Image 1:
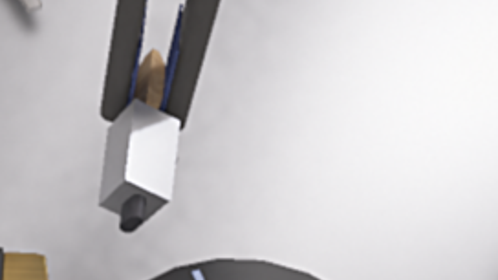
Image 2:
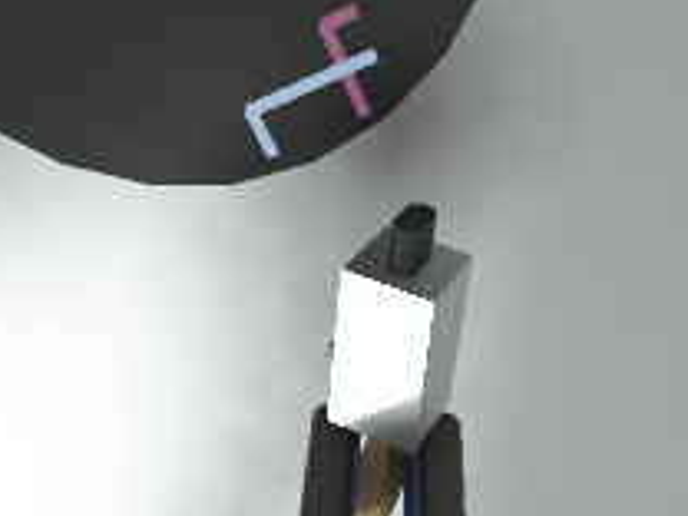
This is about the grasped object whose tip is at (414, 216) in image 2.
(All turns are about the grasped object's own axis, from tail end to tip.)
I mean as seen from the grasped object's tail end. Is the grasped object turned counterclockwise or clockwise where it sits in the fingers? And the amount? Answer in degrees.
25° counterclockwise
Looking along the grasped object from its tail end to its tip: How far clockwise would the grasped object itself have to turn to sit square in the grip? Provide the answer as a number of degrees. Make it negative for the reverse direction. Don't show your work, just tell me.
25
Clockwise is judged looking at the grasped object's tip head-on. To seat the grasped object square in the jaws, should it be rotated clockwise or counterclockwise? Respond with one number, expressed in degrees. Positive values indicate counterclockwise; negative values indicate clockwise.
25
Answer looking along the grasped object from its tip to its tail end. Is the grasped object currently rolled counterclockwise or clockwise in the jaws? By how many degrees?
25° clockwise
